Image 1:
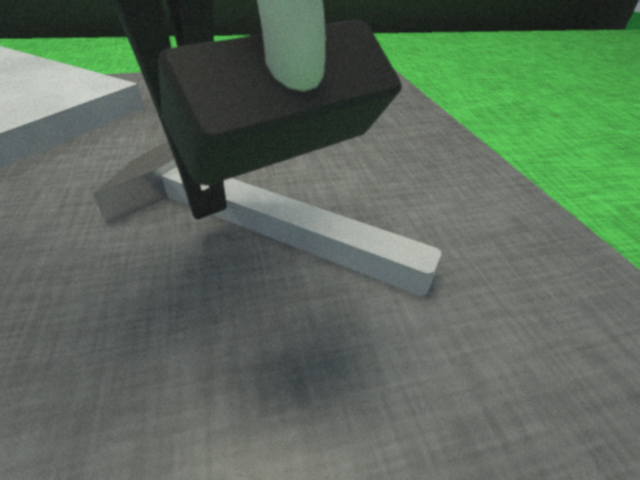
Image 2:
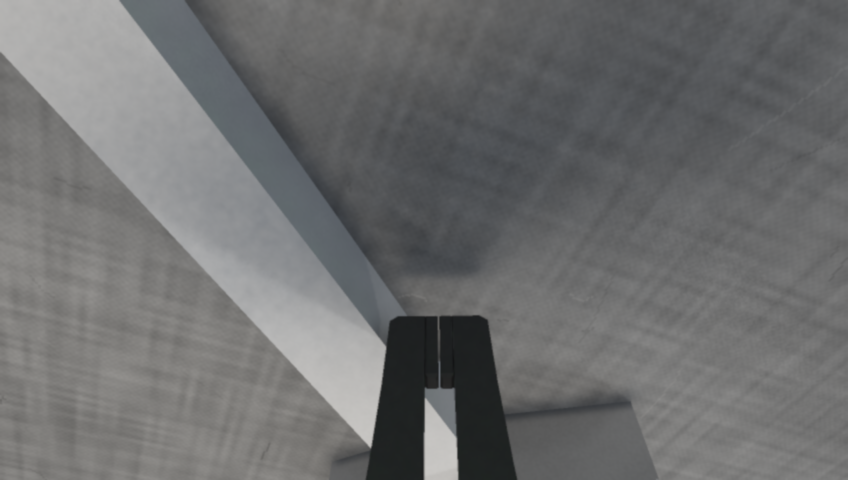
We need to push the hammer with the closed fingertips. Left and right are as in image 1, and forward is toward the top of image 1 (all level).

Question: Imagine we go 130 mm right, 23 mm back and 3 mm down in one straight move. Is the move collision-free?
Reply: No.
